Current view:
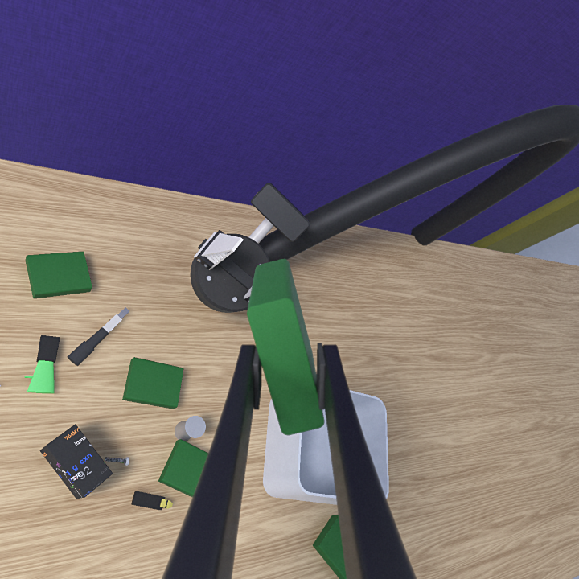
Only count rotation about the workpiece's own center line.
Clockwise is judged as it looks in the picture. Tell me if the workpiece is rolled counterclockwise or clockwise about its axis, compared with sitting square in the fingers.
Counterclockwise

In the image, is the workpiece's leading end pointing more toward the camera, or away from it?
Away
